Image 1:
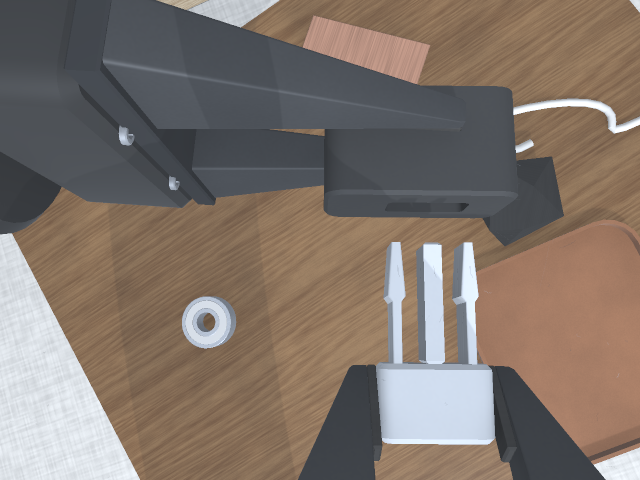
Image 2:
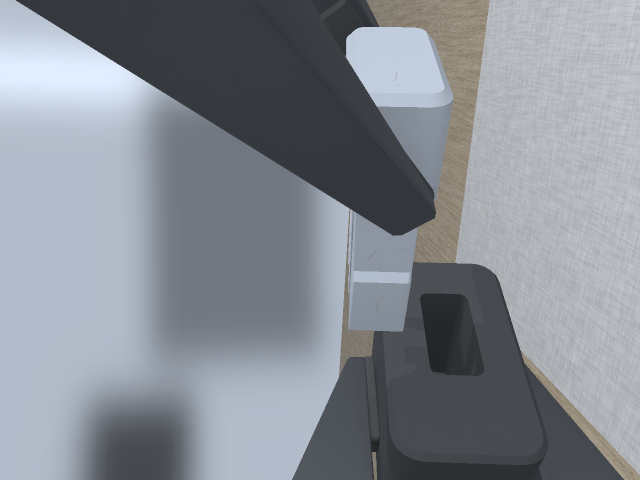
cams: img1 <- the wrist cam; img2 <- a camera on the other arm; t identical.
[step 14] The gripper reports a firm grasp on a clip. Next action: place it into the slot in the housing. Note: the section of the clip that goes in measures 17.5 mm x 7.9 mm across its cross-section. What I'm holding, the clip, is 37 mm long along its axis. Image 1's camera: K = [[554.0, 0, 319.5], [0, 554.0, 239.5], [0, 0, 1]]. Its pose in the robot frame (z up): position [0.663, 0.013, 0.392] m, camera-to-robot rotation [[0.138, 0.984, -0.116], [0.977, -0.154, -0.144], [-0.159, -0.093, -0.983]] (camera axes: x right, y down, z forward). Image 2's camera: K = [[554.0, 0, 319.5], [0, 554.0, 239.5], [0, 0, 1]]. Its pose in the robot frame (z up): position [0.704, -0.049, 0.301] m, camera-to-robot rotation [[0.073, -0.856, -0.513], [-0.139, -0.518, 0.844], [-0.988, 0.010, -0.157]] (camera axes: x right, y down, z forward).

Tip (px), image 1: x=428, y=245
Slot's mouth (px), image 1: x=426, y=207
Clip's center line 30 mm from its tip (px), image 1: x=432, y=399
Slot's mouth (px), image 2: x=450, y=331
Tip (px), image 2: x=373, y=292
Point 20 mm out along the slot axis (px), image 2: x=470, y=241
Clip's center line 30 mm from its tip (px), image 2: x=389, y=115
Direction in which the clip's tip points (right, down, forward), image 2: [0.00, 0.77, 0.63]
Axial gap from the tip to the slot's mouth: 11.4 mm
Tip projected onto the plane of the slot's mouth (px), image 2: x=369, y=340
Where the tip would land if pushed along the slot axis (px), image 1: x=426, y=191
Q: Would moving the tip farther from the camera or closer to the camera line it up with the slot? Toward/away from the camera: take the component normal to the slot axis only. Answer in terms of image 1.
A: Farther
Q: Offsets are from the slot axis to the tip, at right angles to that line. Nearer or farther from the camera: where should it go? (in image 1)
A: farther
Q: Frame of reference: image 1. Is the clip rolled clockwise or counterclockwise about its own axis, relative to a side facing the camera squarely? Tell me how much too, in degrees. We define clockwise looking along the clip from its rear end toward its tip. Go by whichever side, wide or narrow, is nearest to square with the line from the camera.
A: Clockwise, 11.4 degrees
